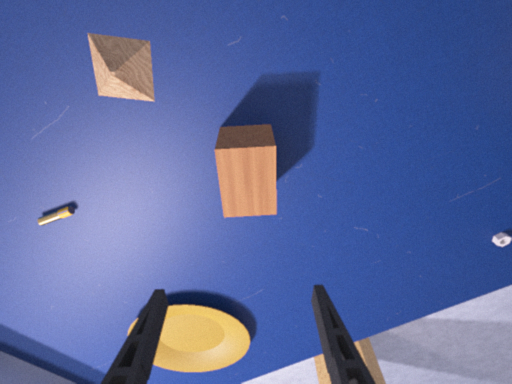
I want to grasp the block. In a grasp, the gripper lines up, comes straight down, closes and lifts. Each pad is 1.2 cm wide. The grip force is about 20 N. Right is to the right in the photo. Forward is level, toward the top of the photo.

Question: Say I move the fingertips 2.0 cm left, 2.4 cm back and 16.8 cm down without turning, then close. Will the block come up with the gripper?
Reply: No

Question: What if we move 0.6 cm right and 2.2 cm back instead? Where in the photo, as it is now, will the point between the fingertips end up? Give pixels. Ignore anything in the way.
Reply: [252, 321]

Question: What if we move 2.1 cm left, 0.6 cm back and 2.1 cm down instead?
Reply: [203, 270]

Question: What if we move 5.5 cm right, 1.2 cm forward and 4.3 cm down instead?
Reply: [331, 219]

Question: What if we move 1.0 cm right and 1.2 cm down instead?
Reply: [258, 274]
